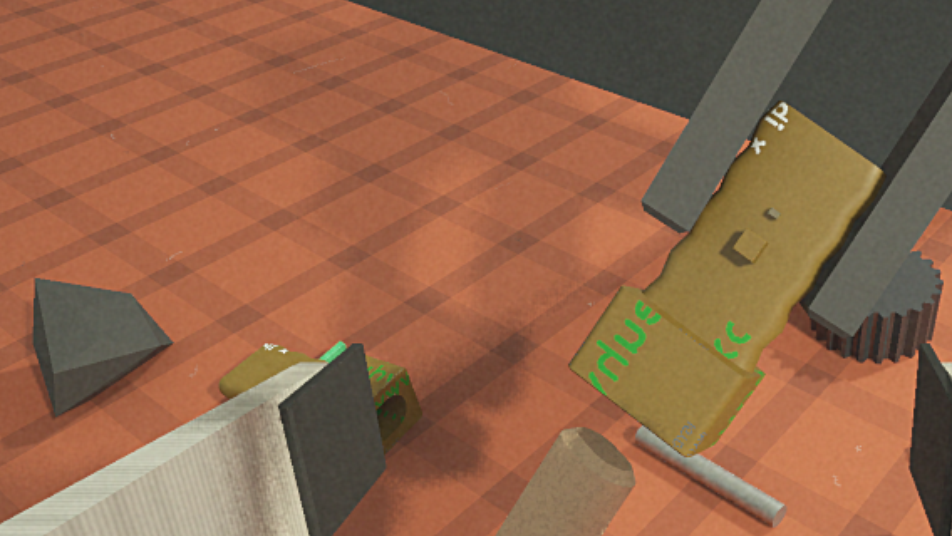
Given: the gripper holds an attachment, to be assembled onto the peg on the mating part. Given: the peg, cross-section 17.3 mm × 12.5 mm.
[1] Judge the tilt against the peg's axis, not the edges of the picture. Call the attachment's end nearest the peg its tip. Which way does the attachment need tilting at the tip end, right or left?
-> Right
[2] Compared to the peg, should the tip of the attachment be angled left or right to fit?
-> Right.
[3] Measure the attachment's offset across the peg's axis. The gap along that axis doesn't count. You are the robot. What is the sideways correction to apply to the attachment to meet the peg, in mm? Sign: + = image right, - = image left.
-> -2.1 mm
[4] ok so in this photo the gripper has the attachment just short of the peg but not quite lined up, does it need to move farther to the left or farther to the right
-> farther to the left
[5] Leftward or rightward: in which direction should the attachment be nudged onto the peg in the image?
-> Leftward
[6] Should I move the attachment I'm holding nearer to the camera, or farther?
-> I should move it nearer.
